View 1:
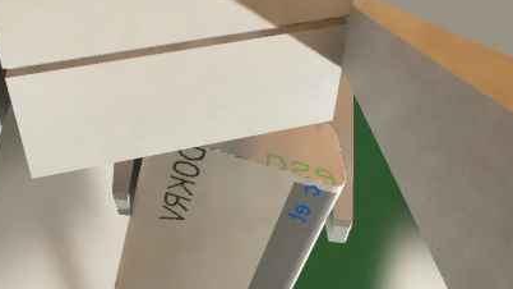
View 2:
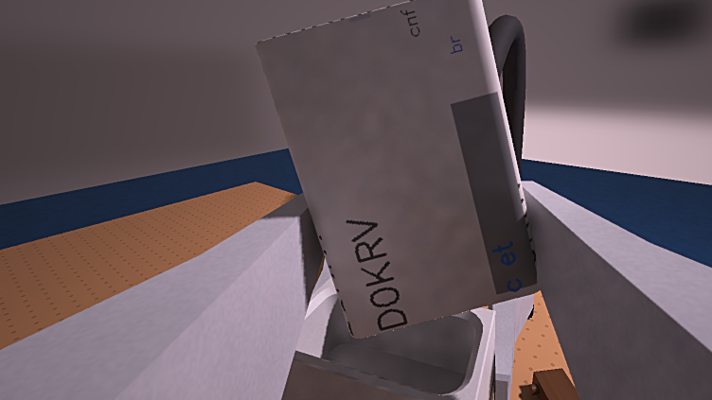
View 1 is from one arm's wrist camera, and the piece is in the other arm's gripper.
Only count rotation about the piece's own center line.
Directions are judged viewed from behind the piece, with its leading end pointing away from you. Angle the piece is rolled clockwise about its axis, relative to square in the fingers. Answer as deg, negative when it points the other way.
-2
